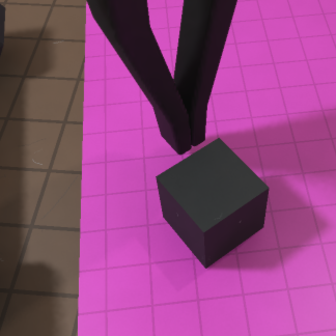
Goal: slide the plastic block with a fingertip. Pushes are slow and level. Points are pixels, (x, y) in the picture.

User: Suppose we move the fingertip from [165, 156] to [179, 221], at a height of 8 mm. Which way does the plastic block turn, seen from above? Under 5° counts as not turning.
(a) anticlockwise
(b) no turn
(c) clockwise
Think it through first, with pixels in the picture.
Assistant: In the picture, it goes mostly down.
The center of mass is at [212, 203]. Projected to the push's height, it's at [212, 213].
The push's line passes left of the center of mass.
Pushing down, left of the center of mass, turns it counterclockwise.
Answer: a
